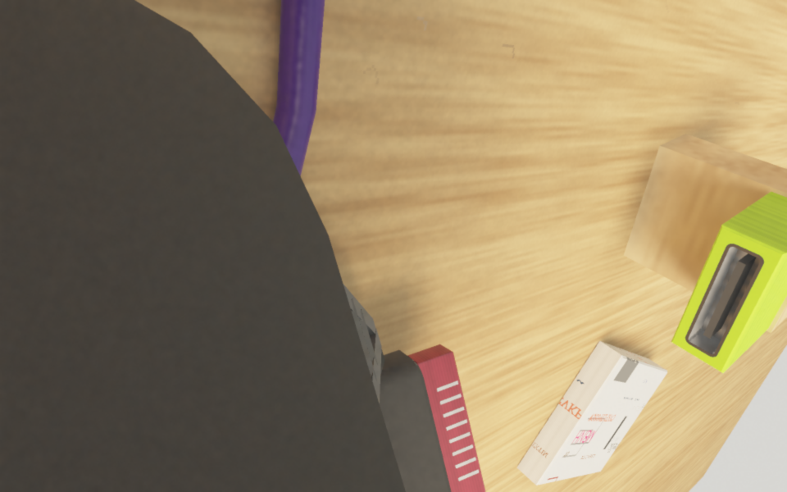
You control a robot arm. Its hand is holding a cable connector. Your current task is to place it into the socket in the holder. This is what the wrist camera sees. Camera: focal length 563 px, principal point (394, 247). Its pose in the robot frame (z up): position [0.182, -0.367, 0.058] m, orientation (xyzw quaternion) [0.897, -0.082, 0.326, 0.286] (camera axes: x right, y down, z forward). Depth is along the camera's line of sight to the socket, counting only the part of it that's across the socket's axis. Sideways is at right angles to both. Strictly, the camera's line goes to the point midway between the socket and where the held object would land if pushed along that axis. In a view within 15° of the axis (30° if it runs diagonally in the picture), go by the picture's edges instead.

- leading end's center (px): (464, 420)
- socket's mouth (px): (721, 303)
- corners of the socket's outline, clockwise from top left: (730, 245), (761, 259), (713, 355), (687, 340)
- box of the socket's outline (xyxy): [687, 245, 761, 355]
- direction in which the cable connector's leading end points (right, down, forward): [0.92, -0.27, 0.28]
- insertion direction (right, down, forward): [0.77, -0.33, 0.54]
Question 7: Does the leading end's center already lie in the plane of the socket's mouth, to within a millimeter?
no
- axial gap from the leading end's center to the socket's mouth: 63.6 mm
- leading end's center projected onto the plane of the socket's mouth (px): (669, 275)
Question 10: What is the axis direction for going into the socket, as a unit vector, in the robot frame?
[1.00, 0.00, 0.00]
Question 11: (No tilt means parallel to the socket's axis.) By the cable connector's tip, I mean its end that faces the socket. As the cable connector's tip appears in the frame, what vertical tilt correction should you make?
Tip tilted up
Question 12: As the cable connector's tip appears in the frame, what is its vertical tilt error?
Tip tilted down
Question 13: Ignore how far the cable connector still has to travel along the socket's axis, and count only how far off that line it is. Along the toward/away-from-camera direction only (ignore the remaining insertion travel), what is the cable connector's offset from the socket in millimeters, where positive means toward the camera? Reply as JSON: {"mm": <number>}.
{"mm": -4.5}
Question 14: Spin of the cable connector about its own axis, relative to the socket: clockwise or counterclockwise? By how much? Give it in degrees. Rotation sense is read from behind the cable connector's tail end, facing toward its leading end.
counterclockwise, 31 degrees
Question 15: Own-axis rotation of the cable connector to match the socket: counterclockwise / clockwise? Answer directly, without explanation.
clockwise
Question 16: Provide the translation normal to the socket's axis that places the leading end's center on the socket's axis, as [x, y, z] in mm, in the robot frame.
[0.0, 0.0, 11.5]
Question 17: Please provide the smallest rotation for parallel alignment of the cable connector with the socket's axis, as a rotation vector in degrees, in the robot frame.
[0, 17, -6]
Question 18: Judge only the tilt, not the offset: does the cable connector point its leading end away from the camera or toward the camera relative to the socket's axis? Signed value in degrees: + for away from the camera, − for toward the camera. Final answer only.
-12
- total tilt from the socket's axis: 17 degrees
